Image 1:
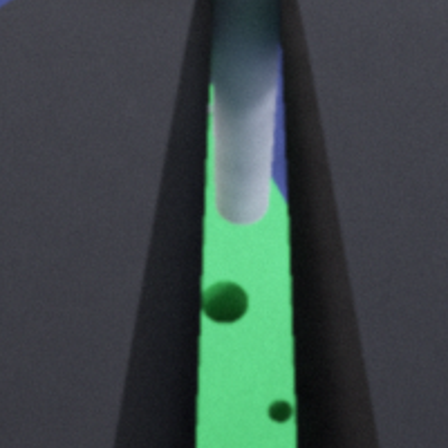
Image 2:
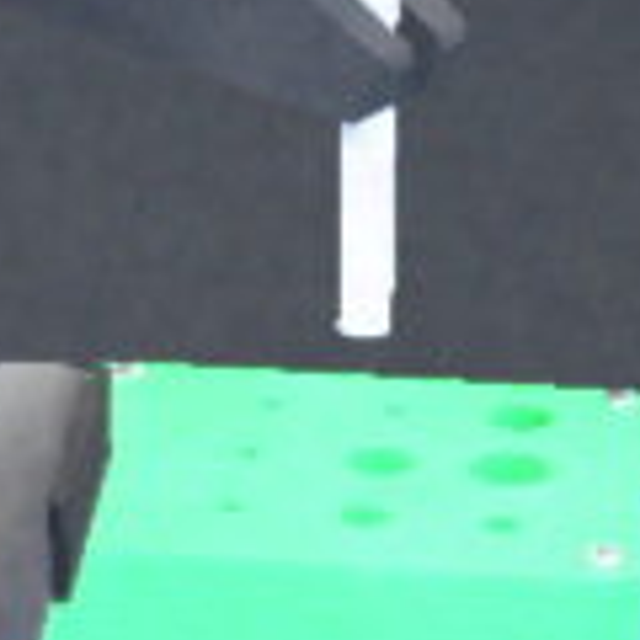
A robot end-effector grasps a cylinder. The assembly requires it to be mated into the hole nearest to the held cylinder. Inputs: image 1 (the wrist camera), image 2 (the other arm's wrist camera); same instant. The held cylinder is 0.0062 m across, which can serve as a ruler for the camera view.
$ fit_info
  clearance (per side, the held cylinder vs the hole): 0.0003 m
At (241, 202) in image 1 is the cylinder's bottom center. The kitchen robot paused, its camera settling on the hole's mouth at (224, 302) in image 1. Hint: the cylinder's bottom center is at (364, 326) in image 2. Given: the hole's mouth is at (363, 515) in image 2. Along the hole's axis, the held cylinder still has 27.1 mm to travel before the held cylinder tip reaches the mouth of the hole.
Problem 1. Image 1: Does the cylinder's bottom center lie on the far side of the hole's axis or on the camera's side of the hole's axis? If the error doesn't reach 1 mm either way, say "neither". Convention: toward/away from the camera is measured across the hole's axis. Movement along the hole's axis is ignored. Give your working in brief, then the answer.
Image 1: bottom at (241, 202), hole at (224, 302)
Image 2: bottom at (364, 326), hole at (363, 515)
Let g be the gap along the axis, d the offset away from image 1's camera, and s the offset to the right in image 1
s ≈ 2.5 mm
In image 1 it looks 11.6 mm out along the axis: 0.38 g + 0.92 d - 0.02 s = 11.6
In image 2 it looks 23.4 mm out along the axis: 0.91 g - 0.21 d - 0.37 s = 23.4
Solving: g = 27.1 mm, d = 1.5 mm
Final answer: Far side
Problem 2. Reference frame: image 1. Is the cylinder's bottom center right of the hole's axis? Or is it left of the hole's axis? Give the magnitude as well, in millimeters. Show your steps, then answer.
Bottom at (241, 202), hole at (224, 302)
Gap along the axis ≈ 27.1 mm
Pushed straight in, it lands at (242, 293)
Its miss has a component of 17.9 px right
Scale that way ≈ 7.23 px/mm
Offset = 17.9 / 7.23 = 2.5 mm
Final answer: 2.5 mm right
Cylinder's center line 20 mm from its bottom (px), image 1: (244, 103)
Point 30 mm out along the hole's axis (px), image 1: (220, 200)
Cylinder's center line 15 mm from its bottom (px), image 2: (366, 212)
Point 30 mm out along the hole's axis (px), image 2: (366, 297)
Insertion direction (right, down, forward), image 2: [-0.02, 0.92, 0.39]
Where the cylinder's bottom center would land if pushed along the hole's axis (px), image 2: (362, 524)
